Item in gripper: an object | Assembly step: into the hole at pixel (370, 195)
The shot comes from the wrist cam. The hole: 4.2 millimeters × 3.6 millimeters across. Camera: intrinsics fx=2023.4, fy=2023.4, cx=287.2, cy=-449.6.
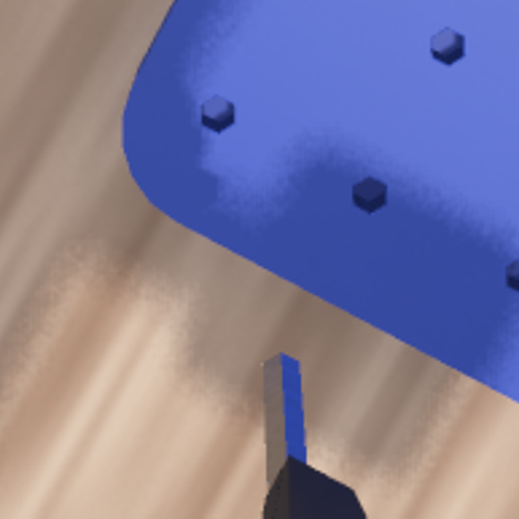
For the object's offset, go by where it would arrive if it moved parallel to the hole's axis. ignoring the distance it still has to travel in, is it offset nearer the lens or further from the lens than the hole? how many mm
further from the lens, 1.8 mm
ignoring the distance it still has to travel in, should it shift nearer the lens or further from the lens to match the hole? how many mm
nearer the lens, 1.8 mm
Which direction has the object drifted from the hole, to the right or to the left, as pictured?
It has drifted to the left.
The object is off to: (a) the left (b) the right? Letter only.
a
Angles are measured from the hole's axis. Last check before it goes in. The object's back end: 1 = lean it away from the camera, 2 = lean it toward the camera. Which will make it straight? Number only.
2
